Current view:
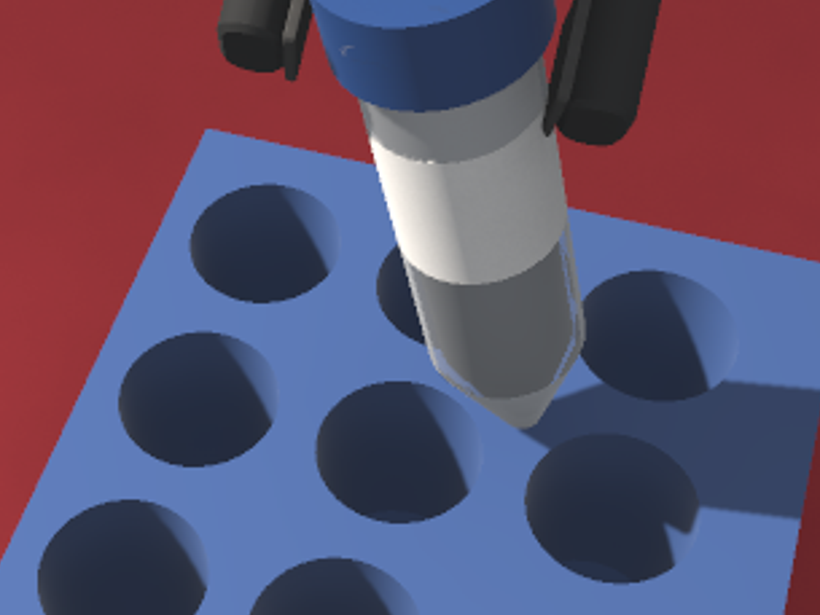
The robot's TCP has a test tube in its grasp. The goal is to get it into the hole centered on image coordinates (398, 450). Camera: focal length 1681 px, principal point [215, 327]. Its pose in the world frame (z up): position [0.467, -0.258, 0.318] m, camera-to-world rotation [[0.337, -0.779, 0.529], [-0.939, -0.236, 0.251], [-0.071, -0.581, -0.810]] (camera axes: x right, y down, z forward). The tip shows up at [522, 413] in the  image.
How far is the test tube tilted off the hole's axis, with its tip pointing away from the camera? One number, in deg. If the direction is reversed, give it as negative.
-1
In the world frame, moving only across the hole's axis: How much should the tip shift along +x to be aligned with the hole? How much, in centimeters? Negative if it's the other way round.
-1.21
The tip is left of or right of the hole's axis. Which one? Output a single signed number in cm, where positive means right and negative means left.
2.07
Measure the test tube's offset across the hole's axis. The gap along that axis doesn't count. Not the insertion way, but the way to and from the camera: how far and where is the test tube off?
8.4 mm too far from the camera
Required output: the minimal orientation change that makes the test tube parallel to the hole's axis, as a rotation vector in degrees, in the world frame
[11, 1, 0]
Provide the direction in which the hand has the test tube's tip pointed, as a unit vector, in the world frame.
[0.02, -0.20, -0.98]
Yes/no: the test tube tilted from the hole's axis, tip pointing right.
Yes
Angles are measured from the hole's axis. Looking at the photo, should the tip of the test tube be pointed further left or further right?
It should be pointed further left.
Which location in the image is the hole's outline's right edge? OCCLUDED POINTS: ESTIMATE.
[482, 458]
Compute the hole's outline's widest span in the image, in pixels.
167 px
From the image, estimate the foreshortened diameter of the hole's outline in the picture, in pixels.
142 px
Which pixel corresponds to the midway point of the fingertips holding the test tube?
[420, 90]
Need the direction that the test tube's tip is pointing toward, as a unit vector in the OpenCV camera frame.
[0.26, 0.60, 0.76]
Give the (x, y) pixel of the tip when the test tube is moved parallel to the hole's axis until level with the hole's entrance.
[521, 421]
